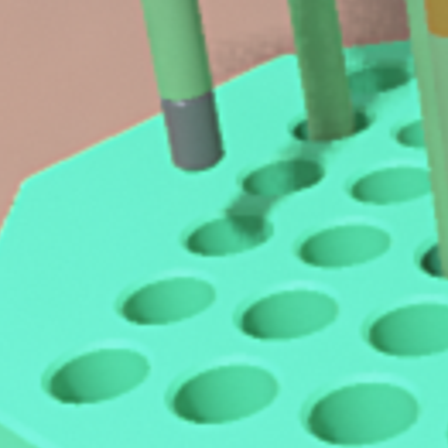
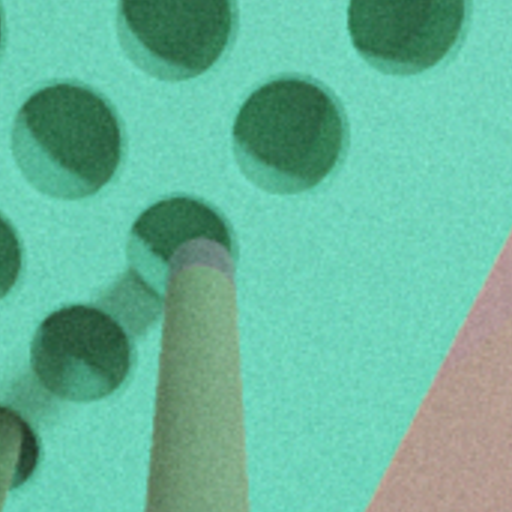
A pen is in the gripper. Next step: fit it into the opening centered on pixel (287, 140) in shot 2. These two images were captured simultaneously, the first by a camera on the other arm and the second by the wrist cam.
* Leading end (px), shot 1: (199, 163)
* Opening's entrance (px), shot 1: (167, 296)
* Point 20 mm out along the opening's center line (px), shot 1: (145, 191)
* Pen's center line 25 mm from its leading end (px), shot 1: (175, 30)
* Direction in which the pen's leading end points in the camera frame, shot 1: [0.15, 0.90, 0.41]
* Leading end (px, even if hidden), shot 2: (201, 270)
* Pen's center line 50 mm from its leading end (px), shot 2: (198, 407)
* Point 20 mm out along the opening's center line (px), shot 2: (297, 170)
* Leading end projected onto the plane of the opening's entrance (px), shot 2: (200, 240)
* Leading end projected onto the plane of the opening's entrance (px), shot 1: (214, 240)
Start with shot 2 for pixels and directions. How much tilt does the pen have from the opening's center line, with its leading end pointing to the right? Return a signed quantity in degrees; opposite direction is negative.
1
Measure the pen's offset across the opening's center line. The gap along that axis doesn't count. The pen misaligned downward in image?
Yes
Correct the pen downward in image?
No
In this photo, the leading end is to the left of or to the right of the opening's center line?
Left
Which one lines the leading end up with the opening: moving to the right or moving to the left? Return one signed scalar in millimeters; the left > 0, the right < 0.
-13
